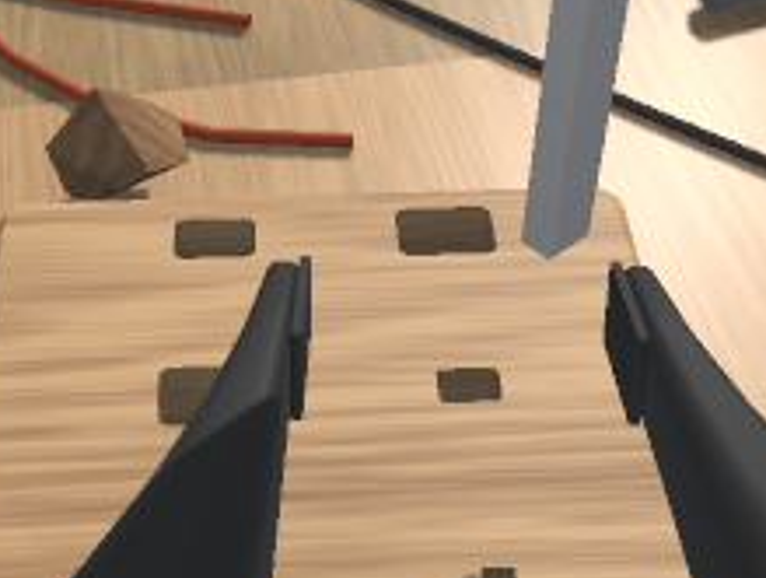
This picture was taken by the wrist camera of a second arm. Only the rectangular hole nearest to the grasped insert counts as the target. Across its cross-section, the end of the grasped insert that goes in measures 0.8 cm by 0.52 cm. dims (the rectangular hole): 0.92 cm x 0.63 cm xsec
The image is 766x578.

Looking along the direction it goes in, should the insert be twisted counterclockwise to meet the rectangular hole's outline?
No.
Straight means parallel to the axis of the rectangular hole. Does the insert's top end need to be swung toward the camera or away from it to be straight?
The top end needs to be swung toward the camera.
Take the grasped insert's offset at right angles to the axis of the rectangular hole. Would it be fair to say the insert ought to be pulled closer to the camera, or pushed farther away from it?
pulled
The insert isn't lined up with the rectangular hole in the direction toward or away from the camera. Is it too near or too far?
Too far
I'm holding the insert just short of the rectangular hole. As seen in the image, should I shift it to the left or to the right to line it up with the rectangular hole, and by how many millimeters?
To the left, 8.7 mm
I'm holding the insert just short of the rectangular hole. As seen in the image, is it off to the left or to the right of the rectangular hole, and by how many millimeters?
To the right, 8.7 mm
